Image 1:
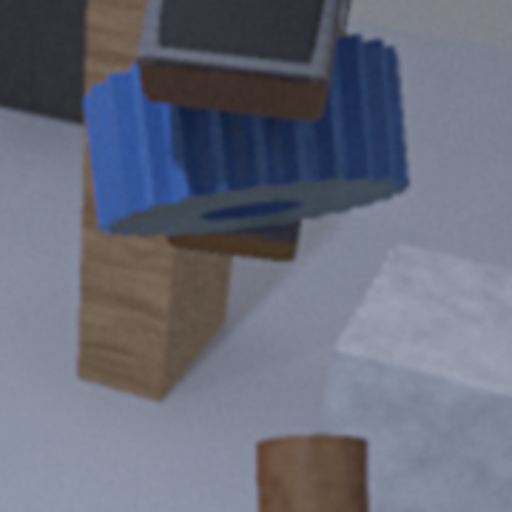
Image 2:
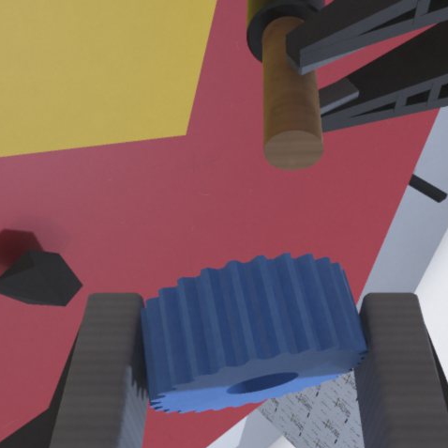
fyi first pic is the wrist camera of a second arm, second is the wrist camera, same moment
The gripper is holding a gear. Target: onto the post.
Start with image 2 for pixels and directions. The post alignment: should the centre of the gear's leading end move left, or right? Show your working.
Leading end at (244, 300), post at (293, 151)
Gap along the axis ≈ 26.5 mm
Pushed straight on, it lands at (245, 170)
Its miss has a component of 48.3 px left
Scale that way ≈ 5.46 px/mm
Offset = 48.3 / 5.46 = 8.8 mm
So: Right
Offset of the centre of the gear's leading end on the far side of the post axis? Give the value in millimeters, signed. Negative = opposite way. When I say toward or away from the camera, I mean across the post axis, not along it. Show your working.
Image 2: leading end at (244, 300), post at (293, 151)
Image 1: leading end at (251, 210), post at (311, 442)
Let g be the gap along the axis, d the offset away from image 2's camera, and s the offset to the right in image 2
s ≈ -8.8 mm
In image 2 it looks 22.9 mm out along the axis: 0.75 g + 0.66 d + 0.04 s = 22.9
In image 1 it looks -6.0 mm across the axis (right is positive): -0.99 d + 0.11 s = -6.0
Solving: g = 26.5 mm, d = 5.1 mm
So: 5.1
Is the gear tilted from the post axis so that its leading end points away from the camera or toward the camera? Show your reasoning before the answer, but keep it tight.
If it were straight, the gear would be seen about 65° from end-on
It's seen about 71° from end-on
Its rear end leans 71 - 65 = 6° away from the camera, so its leading end points toward the camera
So: Toward
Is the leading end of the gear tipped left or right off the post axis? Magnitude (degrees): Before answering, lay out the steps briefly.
Leading end at (244, 300)
10 mm back along its center line: (257, 362)
If it were straight, that would be at (243, 361)
The difference has a component of 14.0 px right
At about 6.65 px/mm, that's 14.0 / 6.65 = 2.1 mm
Its rear end leans asin(2.1 / 10) = 12° that way, so its leading end points left
So: Left, 12 degrees
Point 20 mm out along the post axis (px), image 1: (308, 242)
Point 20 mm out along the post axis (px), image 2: (298, 247)
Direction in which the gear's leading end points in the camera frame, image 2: [-0.21, -0.87, 0.45]
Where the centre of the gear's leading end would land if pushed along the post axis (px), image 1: (254, 455)
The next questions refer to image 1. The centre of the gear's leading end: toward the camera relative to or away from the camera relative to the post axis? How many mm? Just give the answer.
Away, 8.4 mm
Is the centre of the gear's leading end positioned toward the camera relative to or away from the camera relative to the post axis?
Away
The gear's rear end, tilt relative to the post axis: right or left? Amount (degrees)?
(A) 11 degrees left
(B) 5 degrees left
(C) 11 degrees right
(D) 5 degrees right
B
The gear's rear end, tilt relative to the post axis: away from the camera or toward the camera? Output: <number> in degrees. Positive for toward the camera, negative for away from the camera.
13
